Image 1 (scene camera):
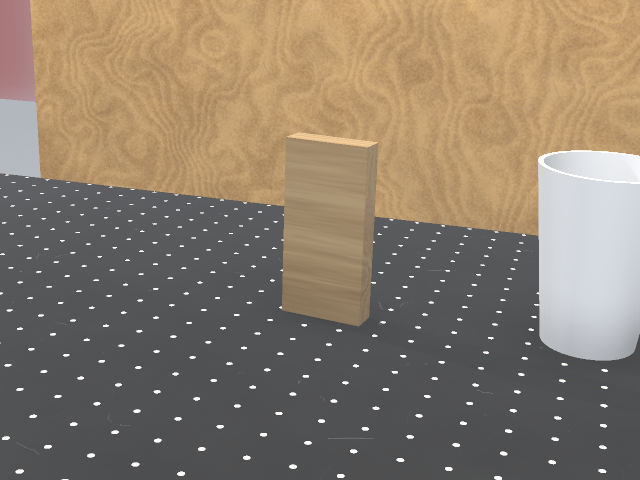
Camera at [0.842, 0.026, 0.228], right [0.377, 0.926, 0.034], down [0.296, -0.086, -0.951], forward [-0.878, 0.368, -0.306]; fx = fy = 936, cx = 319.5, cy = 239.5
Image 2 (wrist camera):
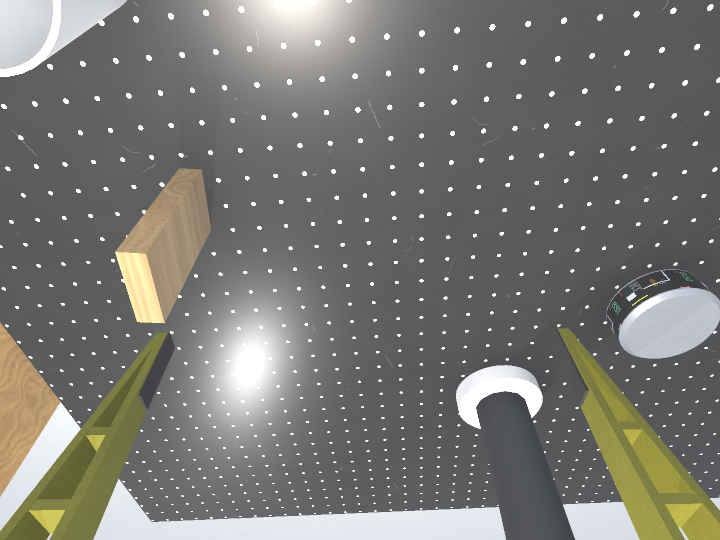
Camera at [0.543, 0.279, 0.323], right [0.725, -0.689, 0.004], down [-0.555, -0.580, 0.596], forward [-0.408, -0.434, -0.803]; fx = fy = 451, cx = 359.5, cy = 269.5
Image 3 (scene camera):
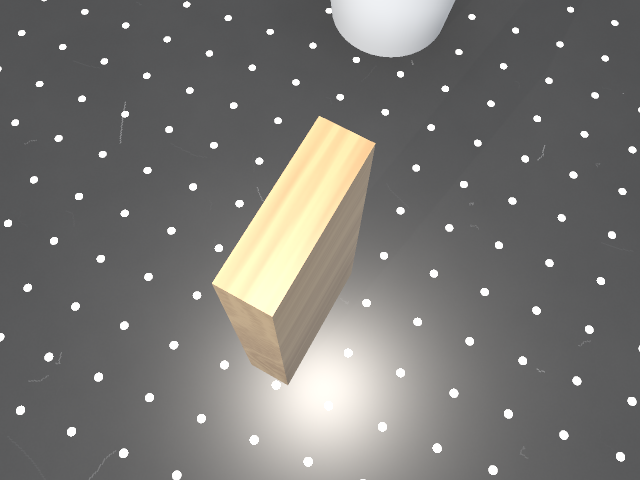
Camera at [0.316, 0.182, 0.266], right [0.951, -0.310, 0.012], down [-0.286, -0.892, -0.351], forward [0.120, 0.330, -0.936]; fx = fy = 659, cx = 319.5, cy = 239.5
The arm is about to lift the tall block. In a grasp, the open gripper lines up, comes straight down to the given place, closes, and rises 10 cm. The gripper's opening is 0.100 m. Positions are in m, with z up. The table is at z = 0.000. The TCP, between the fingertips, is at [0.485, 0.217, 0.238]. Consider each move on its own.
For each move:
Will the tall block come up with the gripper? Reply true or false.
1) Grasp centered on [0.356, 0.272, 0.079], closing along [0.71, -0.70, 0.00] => false
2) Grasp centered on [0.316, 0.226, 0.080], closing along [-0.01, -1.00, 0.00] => false
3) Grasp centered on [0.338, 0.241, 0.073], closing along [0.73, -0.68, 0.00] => true
